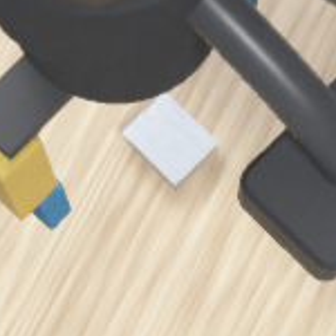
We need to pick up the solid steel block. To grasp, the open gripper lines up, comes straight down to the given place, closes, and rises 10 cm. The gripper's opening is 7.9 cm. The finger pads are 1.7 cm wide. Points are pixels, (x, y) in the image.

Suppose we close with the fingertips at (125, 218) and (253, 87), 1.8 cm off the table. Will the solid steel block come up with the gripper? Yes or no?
No
